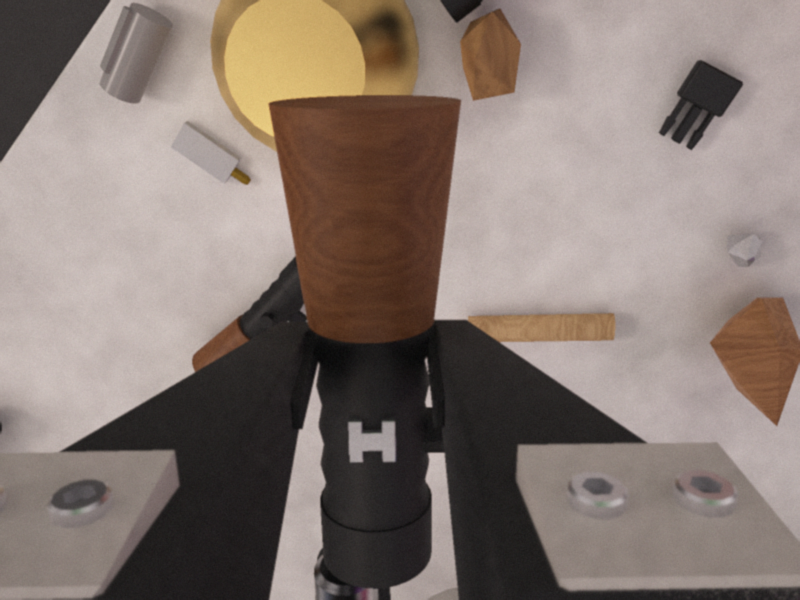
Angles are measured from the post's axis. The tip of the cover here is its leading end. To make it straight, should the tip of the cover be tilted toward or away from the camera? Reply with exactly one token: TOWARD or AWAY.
AWAY
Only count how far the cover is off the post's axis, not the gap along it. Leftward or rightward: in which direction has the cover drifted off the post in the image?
Rightward
